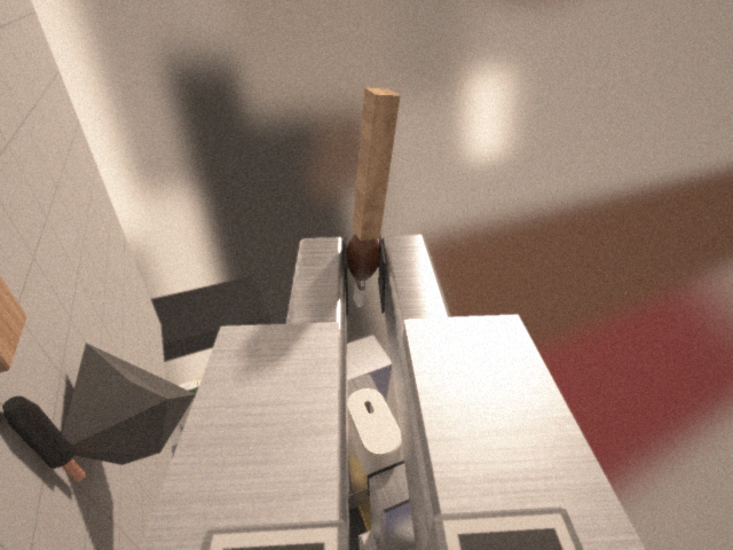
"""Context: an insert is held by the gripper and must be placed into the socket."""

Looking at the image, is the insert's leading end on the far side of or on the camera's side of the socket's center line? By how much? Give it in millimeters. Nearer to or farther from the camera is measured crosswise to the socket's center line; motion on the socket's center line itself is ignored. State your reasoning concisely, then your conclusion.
Tip at [357, 302], socket at [369, 407]
Gap along the axis ≈ 52.8 mm
Pushed straight in, it lands at [362, 402]
Its miss has a component of 5.0 px away from the camera
Scale that way ≈ 2.05 px/mm
Offset = 5.0 / 2.05 = 2.4 mm
Answer: far side, 2.4 mm
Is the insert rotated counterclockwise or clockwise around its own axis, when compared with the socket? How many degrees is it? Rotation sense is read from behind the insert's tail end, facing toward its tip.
clockwise, 2°
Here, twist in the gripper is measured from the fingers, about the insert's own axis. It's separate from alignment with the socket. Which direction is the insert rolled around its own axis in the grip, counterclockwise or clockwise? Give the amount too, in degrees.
counterclockwise, 17°
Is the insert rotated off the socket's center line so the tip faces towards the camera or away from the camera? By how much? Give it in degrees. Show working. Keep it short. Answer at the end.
If it were straight, the insert would be seen about 52° from end-on
It's seen about 49° from end-on
Its tail end leans 52 - 49 = 3° towards the camera, so its tip points away from the camera
Answer: away, 3°
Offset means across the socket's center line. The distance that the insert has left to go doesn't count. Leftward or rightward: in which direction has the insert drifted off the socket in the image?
Leftward
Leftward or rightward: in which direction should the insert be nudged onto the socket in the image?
Rightward
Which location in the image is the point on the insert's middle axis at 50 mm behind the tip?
[374, 154]
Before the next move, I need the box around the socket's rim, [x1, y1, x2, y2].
[364, 401, 374, 413]
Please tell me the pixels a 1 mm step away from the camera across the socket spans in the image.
2.1
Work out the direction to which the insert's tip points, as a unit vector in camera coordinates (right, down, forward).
[-0.10, 0.80, 0.59]
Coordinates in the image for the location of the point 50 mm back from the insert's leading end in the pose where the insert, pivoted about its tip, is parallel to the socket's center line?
[350, 150]
